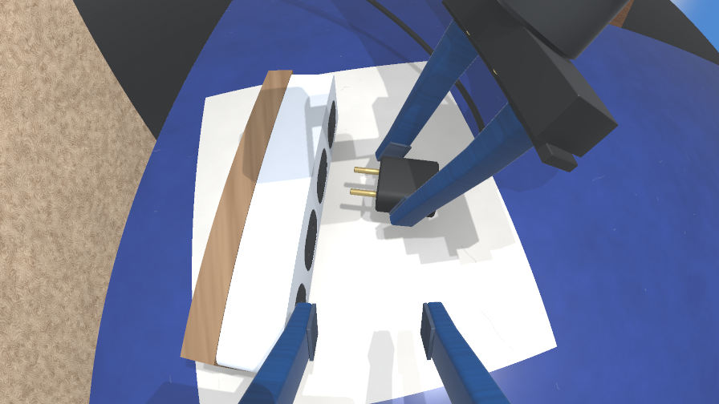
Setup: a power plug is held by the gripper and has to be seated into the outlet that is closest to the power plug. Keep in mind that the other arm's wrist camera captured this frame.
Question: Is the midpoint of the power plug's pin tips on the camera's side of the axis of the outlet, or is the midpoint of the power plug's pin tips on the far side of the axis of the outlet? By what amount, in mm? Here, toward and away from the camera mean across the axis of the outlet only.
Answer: Hard to tell from this view: probably between 12 mm to the camera's side and 5 mm to the far side. A closer look or another angle would help.

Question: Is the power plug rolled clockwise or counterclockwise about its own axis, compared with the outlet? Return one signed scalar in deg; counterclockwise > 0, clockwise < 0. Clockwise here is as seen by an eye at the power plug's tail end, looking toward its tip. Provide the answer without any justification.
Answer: -1

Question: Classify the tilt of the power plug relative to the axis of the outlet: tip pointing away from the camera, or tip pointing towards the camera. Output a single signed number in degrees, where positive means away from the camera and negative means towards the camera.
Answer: 1

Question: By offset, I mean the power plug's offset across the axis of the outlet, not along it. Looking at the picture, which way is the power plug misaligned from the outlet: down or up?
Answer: Down

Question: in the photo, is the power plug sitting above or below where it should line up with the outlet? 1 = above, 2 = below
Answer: 2

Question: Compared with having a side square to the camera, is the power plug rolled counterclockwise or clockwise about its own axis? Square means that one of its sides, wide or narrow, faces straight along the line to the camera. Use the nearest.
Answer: clockwise

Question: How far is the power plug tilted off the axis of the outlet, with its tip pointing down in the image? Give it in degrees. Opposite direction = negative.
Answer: -2

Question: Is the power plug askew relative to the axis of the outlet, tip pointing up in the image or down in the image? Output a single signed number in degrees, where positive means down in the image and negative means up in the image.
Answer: -2
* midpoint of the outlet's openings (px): [322, 175]
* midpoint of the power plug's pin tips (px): [352, 180]
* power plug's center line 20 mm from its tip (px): [380, 183]
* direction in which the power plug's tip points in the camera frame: [-0.99, -0.11, 0.08]
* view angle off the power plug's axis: 84°
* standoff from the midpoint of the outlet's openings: 21 mm
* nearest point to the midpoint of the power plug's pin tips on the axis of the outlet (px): [352, 177]
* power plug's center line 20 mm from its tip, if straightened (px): [380, 182]
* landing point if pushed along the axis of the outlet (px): [323, 178]
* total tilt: 3°
